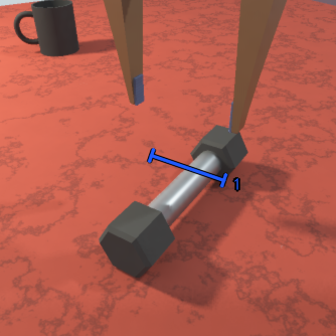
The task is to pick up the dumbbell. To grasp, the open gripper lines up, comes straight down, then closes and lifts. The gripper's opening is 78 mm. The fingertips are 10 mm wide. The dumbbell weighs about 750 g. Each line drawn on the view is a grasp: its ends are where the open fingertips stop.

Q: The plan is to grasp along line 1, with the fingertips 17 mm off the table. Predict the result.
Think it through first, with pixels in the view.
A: Open fingertips: (151, 155) and (223, 180)
Way in: clear.
The fingers overlap it by 15 mm from their tips.
Width at the pads: 25 mm
Once gripped, the pads press on it about 10° from head-on.
Weight: about 750 g
Center of mass: (183, 189), 34 mm horizontally from the middle of where it's gripped
That's more twist than the pads can resist.
Answer: It swings in the fingers, since they grip too far from its center of mass.
